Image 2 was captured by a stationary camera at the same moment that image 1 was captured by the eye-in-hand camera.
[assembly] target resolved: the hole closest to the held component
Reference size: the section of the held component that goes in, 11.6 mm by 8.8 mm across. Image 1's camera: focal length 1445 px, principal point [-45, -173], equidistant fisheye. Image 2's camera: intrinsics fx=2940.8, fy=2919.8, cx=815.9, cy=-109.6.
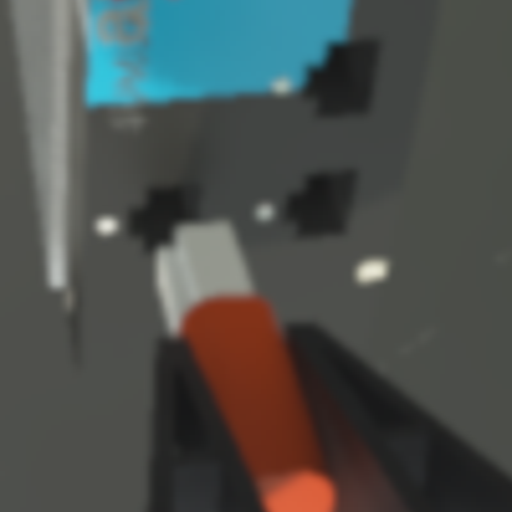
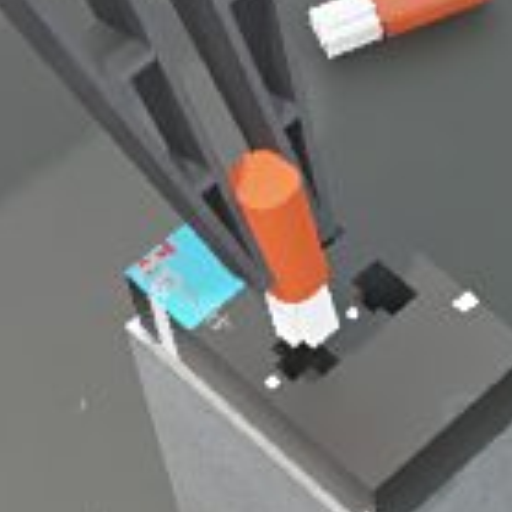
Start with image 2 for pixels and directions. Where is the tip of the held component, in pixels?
[307, 322]
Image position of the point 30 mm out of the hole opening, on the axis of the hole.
[289, 274]
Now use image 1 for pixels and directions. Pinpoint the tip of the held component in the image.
[200, 259]
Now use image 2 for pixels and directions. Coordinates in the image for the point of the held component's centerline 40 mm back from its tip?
[267, 196]
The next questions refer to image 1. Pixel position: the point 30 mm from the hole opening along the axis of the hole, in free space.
[211, 393]
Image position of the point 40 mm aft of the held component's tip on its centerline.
[267, 486]
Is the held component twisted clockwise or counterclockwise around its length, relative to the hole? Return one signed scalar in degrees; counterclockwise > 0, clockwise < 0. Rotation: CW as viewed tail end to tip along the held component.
0.0
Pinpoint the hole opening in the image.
[171, 219]
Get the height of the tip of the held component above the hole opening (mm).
8.5 mm
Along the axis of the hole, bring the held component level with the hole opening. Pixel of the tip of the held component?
[189, 213]
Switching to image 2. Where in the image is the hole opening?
[305, 354]
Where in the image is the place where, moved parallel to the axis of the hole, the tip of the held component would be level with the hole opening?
[311, 344]
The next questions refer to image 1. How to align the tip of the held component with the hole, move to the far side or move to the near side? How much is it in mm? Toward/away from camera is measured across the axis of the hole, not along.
Far side, 0.3 mm
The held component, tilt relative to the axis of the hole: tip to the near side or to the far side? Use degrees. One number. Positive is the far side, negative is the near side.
+7.1
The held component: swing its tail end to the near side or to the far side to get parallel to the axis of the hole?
Far side
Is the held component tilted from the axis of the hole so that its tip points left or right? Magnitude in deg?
Left, 1.7°
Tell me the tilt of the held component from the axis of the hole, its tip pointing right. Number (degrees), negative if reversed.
-1.7
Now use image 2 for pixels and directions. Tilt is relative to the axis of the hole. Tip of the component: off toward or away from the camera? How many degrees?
Toward, 6.2°
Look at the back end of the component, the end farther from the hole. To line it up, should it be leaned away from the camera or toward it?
Toward it
